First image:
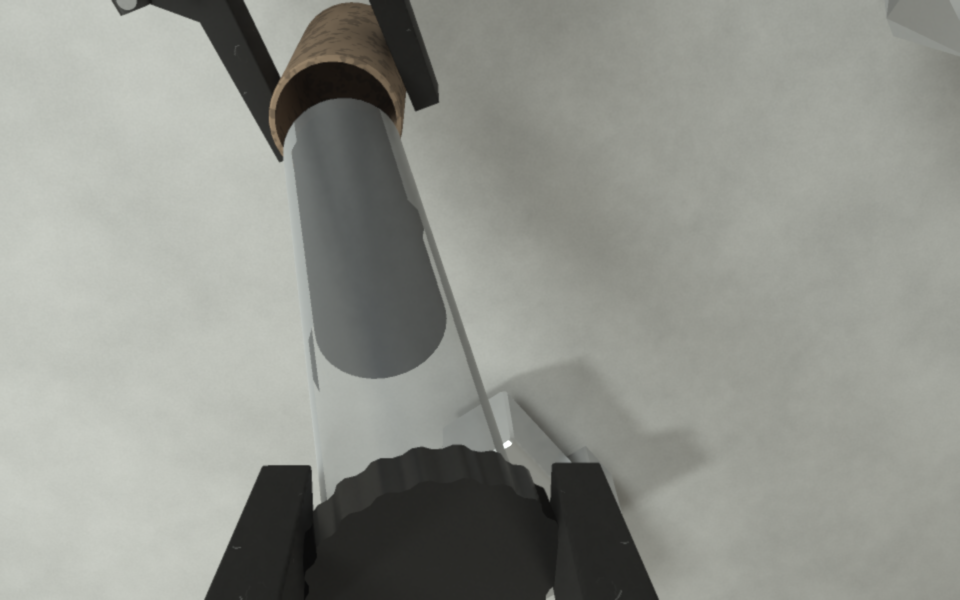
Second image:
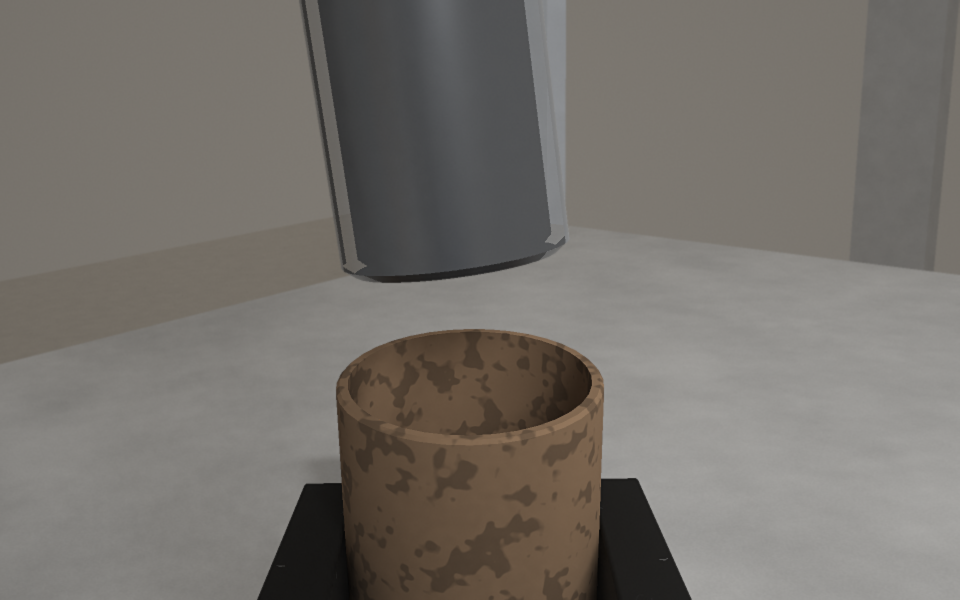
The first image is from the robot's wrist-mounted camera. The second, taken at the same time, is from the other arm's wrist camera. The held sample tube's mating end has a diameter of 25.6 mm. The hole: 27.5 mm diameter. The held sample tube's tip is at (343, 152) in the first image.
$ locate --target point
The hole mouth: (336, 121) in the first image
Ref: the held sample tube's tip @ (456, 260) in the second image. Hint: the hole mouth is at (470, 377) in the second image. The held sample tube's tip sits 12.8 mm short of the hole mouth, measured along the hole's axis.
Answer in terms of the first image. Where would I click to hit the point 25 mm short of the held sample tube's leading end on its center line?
(354, 206)

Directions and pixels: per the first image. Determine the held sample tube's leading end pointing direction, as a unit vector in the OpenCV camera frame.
[-0.20, -0.54, 0.82]

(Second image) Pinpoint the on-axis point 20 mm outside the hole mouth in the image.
(467, 206)

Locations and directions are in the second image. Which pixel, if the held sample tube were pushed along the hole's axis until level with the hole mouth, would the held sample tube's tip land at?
(458, 365)

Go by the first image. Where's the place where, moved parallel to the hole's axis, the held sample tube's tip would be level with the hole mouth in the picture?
(347, 133)

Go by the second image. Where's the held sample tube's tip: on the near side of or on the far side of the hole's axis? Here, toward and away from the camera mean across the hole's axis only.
far side

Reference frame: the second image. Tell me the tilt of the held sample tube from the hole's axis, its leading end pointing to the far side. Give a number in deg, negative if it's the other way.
-9

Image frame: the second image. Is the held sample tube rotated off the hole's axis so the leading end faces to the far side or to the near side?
near side

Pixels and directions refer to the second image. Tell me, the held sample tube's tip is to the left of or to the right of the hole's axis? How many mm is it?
1.3 mm left

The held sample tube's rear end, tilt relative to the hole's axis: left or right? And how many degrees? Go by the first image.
11° right

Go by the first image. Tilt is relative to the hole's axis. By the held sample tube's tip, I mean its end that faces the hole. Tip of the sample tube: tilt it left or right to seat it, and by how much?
Right by 11°

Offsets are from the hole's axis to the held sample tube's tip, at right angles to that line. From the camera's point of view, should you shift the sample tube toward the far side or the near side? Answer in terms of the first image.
The near side
